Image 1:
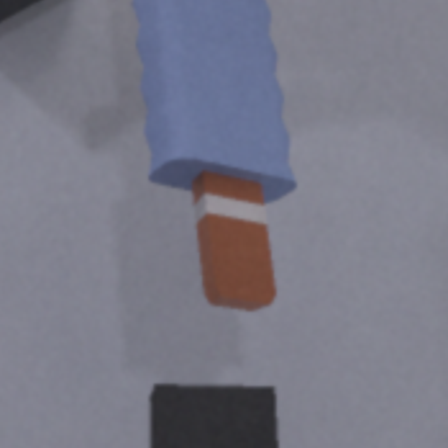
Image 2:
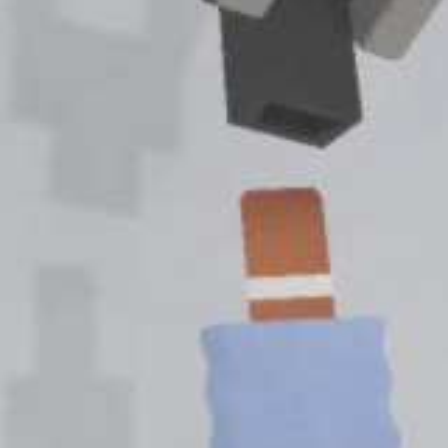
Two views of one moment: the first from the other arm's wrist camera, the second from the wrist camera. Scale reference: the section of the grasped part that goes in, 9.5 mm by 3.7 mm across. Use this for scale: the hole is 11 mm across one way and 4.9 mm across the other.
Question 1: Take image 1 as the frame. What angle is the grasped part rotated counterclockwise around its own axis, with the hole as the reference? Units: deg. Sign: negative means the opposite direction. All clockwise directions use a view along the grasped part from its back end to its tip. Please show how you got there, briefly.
Across its tip, its midline runs from (213, 300) to (263, 308)
Matched to the hole, that would run from (207, 305) to (269, 303)
So it's rolled about 30° counterclockwise
=> 30

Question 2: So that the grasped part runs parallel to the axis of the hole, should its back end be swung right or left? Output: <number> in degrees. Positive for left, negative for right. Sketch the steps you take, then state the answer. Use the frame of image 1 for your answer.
Tip at (238, 304)
30 mm back along its center line: (212, 90)
If it were straight, that would be at (229, 83)
The difference has a component of 16.8 px left
At about 7.51 px/mm, that's 16.8 / 7.51 = 2.2 mm
Its back end leans asin(2.2 / 30) = 4° that way, so its tip points right
=> -4

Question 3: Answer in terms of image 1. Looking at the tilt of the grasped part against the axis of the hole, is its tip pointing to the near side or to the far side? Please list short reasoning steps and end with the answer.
Tip at (238, 304)
30 mm back along its center line: (212, 90)
If it were straight, that would be at (229, 83)
The difference has a component of 5.8 px to the far side
At about 3.12 px/mm, that's 5.8 / 3.12 = 1.9 mm
Its back end leans asin(1.9 / 30) = 4° that way, so its tip points to the near side
=> near side
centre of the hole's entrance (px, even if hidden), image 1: (210, 392)
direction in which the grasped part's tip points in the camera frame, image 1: [0.05, 0.87, -0.49]
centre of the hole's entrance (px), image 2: (295, 121)
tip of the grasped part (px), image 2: (278, 193)
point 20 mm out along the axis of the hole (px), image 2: (310, 273)
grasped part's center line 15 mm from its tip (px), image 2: (290, 317)
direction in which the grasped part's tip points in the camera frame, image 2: [-0.05, -0.93, 0.37]
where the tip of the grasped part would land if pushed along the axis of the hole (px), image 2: (271, 113)
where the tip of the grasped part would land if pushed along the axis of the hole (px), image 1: (242, 392)

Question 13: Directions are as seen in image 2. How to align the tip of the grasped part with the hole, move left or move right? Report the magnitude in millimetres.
2.8 mm right

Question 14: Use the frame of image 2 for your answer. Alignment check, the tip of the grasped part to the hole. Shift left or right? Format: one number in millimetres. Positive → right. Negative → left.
2.8
